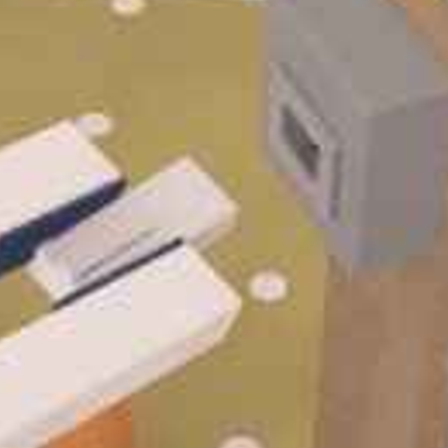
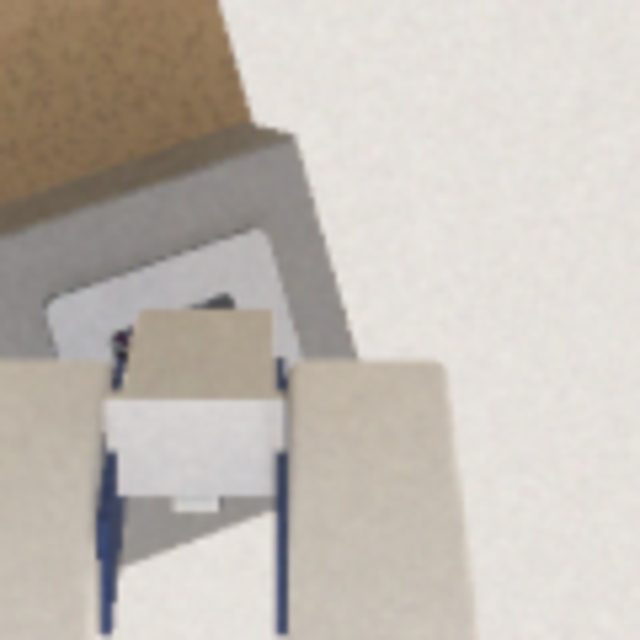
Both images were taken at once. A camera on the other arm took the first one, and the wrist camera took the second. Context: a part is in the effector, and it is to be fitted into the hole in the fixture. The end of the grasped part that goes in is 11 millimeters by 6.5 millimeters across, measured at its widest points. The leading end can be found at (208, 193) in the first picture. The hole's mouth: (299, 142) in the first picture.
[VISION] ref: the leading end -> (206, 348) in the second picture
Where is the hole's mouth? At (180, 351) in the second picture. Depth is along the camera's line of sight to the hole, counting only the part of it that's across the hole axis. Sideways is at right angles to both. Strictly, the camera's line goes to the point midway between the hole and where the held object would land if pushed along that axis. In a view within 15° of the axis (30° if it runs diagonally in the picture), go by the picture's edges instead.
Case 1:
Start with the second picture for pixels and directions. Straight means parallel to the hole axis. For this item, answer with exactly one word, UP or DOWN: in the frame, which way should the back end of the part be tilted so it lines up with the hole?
UP
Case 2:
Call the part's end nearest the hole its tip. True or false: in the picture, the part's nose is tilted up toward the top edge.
True
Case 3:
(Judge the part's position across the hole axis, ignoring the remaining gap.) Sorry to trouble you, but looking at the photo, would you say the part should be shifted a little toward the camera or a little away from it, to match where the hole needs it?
away
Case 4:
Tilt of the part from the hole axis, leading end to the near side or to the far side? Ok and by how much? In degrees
13 deg to the far side
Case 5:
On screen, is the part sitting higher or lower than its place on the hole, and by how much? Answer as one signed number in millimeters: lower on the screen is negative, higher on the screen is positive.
+1.2 mm
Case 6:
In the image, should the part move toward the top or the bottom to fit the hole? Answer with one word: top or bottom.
bottom
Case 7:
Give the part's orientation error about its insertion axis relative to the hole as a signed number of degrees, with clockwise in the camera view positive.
16°
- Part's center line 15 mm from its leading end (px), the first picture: (129, 244)
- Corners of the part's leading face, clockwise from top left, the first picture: (187, 153), (239, 207), (229, 232), (179, 180)
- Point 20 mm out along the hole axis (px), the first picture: (171, 180)
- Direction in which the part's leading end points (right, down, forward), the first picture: [0.72, -0.52, 0.47]
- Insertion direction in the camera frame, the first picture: [0.91, -0.30, 0.29]
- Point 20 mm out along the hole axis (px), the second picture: (253, 392)
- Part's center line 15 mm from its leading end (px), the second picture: (200, 399)
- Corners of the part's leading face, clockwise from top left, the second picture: (136, 308), (275, 308), (275, 387), (137, 387)
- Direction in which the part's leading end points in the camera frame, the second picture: [0.00, -0.25, 0.97]
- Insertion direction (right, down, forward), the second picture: [-0.32, -0.16, 0.94]
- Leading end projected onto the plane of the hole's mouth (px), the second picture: (155, 320)
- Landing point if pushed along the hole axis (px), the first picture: (302, 165)
